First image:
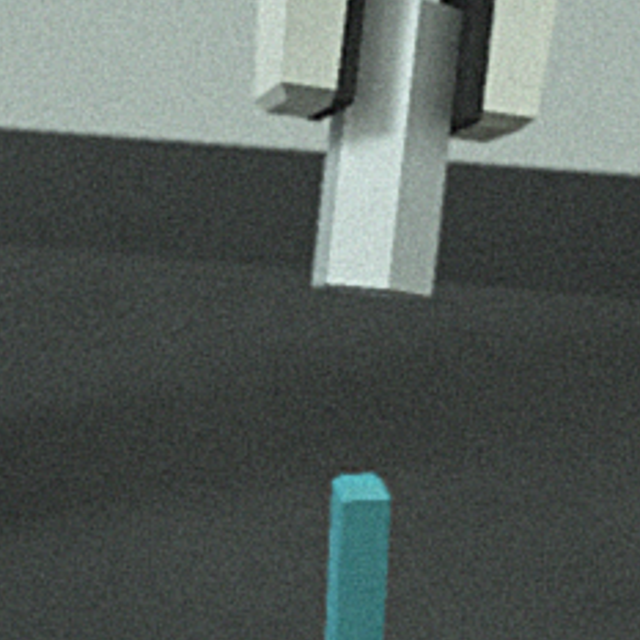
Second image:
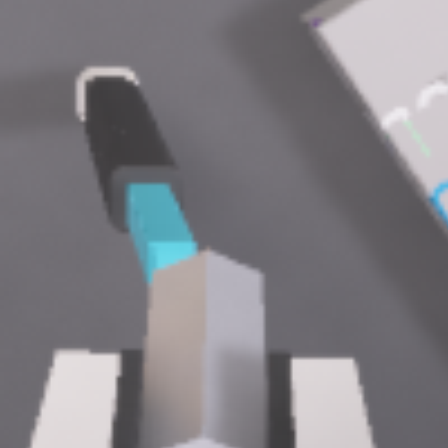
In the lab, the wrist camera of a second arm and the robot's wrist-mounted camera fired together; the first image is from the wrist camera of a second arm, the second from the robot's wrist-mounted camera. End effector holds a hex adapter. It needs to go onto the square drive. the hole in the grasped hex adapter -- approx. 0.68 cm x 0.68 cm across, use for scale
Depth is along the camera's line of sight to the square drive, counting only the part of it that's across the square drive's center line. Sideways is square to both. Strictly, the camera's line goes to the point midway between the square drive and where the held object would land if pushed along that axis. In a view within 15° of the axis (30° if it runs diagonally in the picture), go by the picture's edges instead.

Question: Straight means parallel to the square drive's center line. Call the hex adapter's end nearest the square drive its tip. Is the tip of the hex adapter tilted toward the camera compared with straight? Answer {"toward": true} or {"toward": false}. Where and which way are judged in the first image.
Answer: {"toward": true}
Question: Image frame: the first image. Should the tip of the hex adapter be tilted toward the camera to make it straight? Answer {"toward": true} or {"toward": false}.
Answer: {"toward": false}
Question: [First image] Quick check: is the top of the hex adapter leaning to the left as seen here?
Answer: No.
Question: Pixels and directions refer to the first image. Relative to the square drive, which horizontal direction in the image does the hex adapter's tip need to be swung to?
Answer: Right
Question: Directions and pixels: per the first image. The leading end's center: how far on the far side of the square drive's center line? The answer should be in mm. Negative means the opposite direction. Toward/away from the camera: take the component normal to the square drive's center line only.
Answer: -5
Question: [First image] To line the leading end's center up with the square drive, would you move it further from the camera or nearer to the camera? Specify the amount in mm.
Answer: 5 mm further
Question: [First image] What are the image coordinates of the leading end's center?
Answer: [370, 293]
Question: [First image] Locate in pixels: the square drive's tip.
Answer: [361, 480]
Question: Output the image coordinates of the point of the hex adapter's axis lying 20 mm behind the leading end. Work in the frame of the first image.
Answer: [389, 122]
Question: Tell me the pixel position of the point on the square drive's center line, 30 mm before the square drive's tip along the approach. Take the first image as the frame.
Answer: [373, 248]
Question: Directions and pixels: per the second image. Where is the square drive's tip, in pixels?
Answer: [172, 265]
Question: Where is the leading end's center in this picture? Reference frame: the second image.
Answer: [206, 295]
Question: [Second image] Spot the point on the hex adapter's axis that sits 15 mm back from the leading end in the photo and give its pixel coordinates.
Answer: [204, 374]
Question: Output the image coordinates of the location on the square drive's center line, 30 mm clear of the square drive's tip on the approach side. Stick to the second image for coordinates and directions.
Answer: [202, 341]
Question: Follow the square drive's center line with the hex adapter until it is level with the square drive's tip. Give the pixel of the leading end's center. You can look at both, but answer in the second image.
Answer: [180, 234]
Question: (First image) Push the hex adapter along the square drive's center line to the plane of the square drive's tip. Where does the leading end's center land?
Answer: [360, 495]
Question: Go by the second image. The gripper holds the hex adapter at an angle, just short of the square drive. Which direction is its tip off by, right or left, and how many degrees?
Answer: Right, 14 degrees
